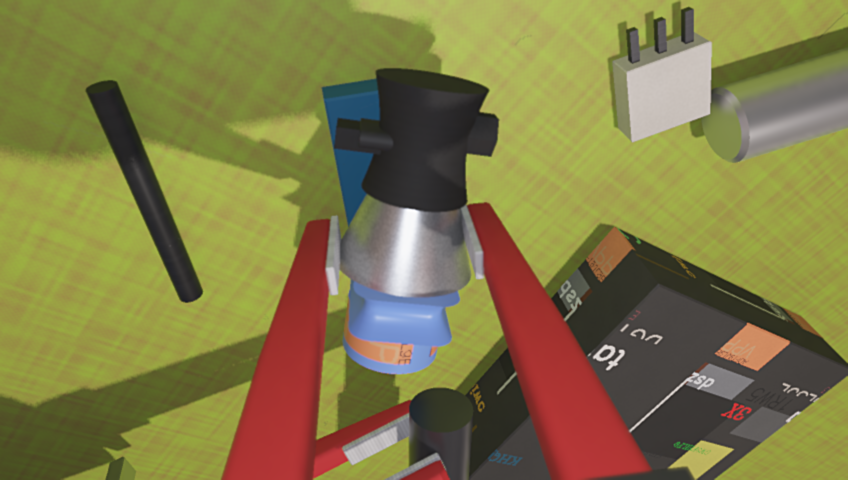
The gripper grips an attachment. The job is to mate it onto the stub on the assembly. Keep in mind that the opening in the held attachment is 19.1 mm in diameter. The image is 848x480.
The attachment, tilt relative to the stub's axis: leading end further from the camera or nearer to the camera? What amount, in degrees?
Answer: Nearer, 3°

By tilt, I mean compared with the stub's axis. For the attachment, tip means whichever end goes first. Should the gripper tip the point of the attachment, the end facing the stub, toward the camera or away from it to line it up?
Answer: Away from it

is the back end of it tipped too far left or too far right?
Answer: right

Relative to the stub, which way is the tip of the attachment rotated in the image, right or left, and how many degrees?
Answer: Left, 8 degrees
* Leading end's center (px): (389, 345)
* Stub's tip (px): (441, 408)
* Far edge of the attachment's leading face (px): (391, 320)
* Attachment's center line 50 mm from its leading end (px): (417, 173)
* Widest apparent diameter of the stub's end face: 64 px
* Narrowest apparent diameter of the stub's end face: 45 px
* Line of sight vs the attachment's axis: 56°
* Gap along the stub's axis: 22.2 mm
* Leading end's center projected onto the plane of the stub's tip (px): (390, 407)
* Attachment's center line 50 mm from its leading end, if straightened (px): (387, 174)
